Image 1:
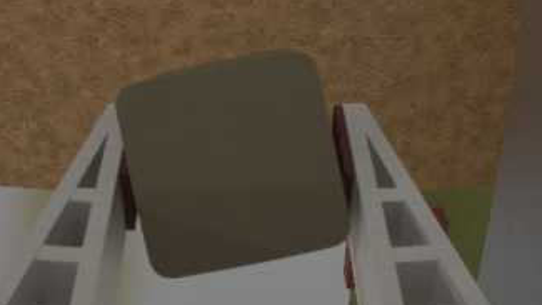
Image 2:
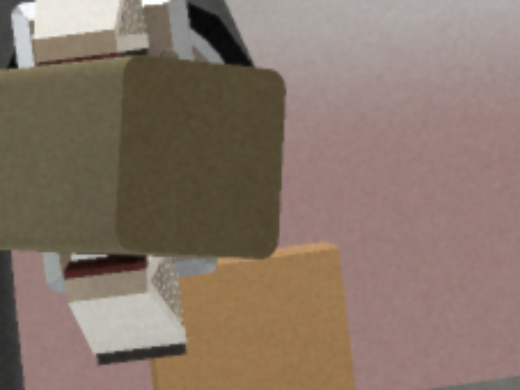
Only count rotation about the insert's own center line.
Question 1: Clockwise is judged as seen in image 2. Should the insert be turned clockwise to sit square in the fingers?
No

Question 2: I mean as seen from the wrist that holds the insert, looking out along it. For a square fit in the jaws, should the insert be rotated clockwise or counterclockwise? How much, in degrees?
Clockwise, 12 deg

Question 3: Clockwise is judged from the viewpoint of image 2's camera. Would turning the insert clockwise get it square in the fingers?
No

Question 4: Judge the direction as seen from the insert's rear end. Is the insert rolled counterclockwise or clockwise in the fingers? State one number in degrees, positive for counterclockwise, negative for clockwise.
12

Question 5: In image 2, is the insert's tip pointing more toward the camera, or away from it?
Toward
